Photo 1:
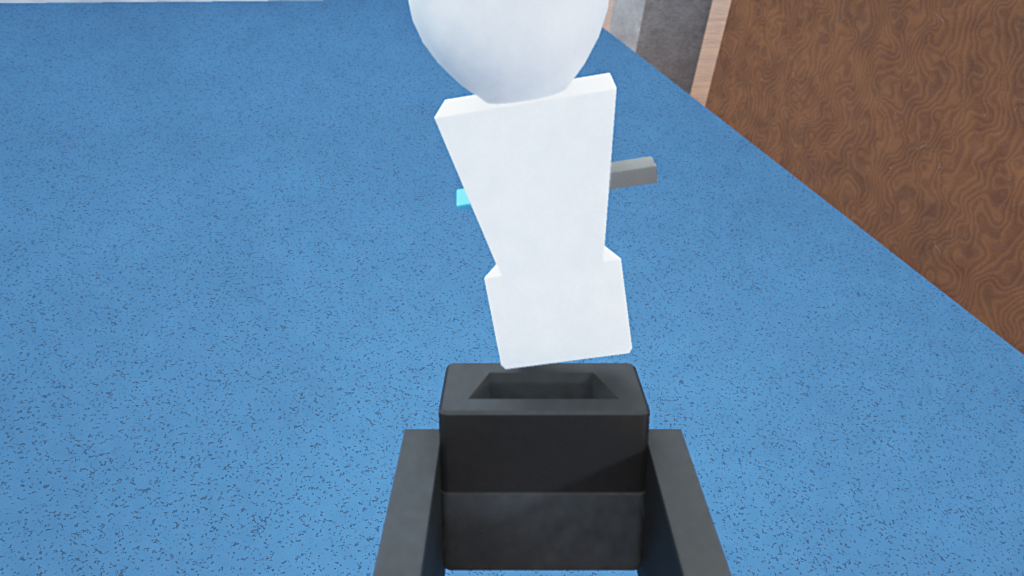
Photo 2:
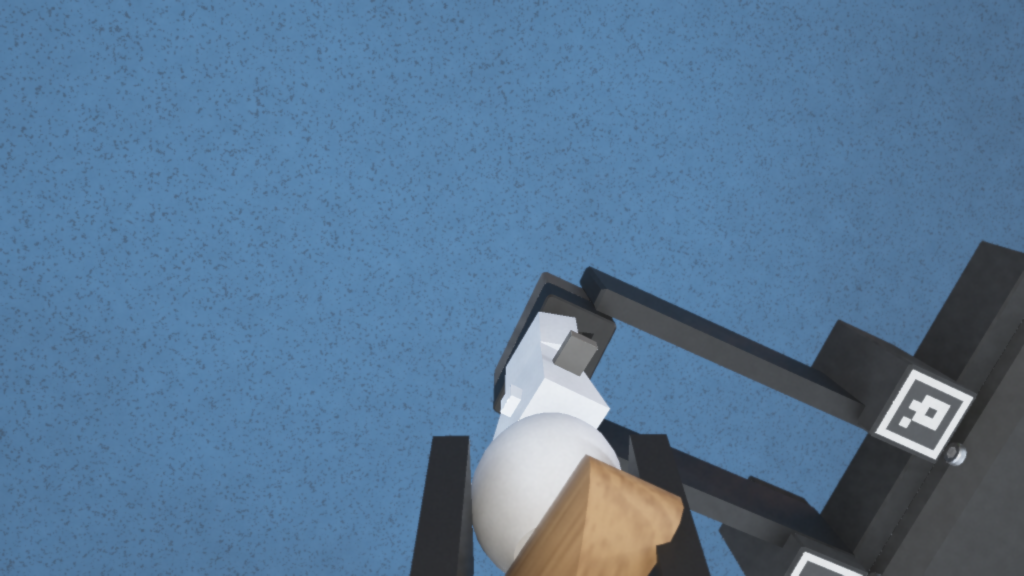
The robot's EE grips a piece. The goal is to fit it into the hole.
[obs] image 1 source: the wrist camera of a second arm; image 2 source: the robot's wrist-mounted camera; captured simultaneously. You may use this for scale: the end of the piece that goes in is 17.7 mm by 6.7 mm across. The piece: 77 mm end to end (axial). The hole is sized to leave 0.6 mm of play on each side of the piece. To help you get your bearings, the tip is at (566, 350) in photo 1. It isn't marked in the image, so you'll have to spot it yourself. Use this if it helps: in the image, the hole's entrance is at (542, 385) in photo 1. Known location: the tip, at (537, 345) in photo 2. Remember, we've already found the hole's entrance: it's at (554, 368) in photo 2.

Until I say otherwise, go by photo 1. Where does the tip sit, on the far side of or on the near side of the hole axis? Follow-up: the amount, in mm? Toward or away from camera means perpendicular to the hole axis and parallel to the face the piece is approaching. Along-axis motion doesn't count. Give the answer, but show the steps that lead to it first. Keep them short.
Photo 1: tip at (566, 350), hole at (542, 385)
Photo 2: tip at (537, 345), hole at (554, 368)
Let g be the gap along the axis, d the offset away from photo 1's camera, and s the offset to the right in photo 1
s ≈ 3.2 mm
In photo 1 it looks 4.9 mm out along the axis: 0.9 g + 0.43 d - 0.01 s = 4.9
In photo 2 it looks -2.4 mm across the axis (right is positive): -0.77 d + 0.64 s = -2.4
Solving: g = 2.7 mm, d = 5.8 mm
So: far side, 5.8 mm
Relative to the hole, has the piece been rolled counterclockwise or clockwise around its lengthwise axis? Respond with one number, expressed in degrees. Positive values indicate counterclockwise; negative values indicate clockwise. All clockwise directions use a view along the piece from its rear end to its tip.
-3
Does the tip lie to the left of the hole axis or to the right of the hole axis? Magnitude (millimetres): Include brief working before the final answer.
Tip at (566, 350), hole at (542, 385)
Gap along the axis ≈ 2.8 mm
Pushed straight in, it lands at (566, 368)
Its miss has a component of 23.2 px right
Scale that way ≈ 7.33 px/mm
Offset = 23.2 / 7.33 = 3.2 mm
So: right, 3.2 mm
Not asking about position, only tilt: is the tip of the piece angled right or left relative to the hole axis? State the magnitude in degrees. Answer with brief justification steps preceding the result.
Tip at (566, 350)
30 mm back along its center line: (532, 138)
If it were straight, that would be at (571, 132)
The difference has a component of 38.6 px left
At about 7.94 px/mm, that's 38.6 / 7.94 = 4.9 mm
Its rear end leans asin(4.9 / 30) = 9° that way, so its tip points right
So: right, 9°
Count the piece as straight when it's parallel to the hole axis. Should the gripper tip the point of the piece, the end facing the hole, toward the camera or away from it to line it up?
Toward the camera
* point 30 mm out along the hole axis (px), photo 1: (545, 161)
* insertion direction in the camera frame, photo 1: [0.00, 0.95, 0.33]
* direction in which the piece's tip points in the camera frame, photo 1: [0.17, 0.91, 0.38]
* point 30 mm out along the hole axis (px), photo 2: (565, 423)
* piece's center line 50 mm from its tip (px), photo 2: (546, 505)
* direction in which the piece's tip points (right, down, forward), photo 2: [0.00, -0.38, 0.93]
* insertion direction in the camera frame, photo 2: [-0.01, -0.21, 0.98]
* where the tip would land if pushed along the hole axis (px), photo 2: (536, 341)
